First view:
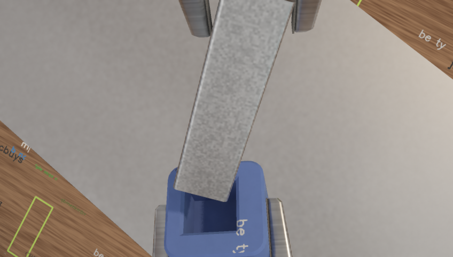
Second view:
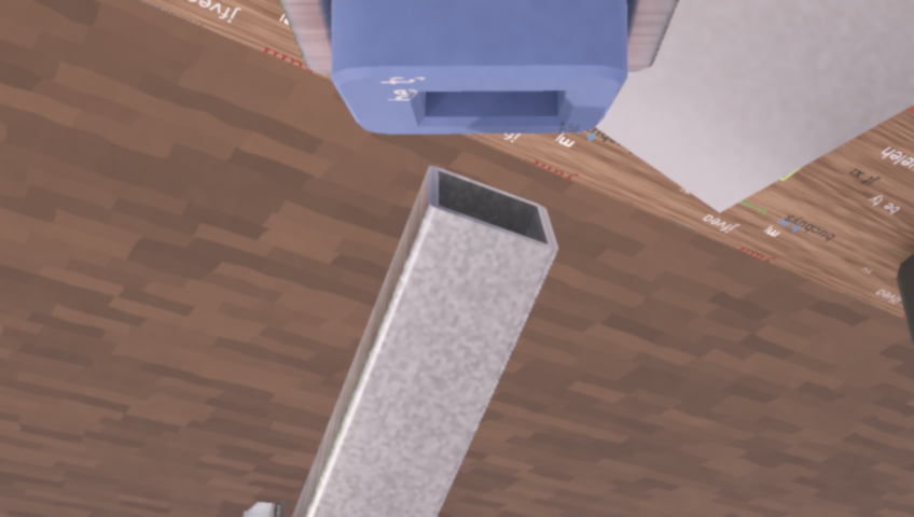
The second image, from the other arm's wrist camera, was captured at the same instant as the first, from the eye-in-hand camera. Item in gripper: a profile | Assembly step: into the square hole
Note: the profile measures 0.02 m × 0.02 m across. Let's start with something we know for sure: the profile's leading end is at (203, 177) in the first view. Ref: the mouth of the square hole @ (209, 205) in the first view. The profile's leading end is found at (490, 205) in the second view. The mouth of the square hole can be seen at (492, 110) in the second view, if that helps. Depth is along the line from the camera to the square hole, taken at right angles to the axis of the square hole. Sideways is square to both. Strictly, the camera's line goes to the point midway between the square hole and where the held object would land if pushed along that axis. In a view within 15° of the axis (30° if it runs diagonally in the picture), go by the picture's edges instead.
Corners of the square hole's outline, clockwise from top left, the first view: (184, 182), (235, 179), (236, 229), (182, 232)
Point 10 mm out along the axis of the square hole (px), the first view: (204, 195)
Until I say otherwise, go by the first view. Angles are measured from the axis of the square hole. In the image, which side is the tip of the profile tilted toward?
Left
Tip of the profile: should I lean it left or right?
Right.
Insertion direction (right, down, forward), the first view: [0.15, 0.50, 0.85]
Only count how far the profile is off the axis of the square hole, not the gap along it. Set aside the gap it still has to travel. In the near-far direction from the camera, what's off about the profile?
It's too far from the camera.
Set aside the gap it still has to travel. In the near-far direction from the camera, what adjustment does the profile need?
Move it nearer the camera.
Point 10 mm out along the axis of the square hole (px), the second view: (492, 178)
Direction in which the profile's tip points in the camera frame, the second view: [0.36, -0.87, -0.34]
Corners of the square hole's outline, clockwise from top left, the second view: (417, 93), (569, 92), (557, 124), (425, 125)
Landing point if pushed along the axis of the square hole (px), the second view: (490, 118)
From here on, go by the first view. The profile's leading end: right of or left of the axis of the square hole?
Right
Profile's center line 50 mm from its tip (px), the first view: (238, 59)
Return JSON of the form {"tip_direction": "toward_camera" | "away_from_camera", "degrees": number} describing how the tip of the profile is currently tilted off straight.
{"tip_direction": "toward_camera", "degrees": 14}
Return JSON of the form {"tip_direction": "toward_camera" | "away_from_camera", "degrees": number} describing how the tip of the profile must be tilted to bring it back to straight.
{"tip_direction": "away_from_camera", "degrees": 14}
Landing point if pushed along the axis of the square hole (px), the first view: (210, 191)
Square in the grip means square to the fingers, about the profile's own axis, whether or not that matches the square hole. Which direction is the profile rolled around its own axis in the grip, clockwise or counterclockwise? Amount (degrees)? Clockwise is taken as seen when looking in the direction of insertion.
Clockwise, 4°
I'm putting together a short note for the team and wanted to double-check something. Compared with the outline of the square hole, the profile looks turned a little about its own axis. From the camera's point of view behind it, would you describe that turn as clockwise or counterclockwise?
Clockwise
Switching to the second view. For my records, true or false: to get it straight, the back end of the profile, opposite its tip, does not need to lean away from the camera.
True
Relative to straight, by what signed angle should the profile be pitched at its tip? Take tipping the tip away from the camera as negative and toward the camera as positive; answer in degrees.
-25°
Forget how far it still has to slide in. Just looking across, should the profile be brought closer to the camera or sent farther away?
closer
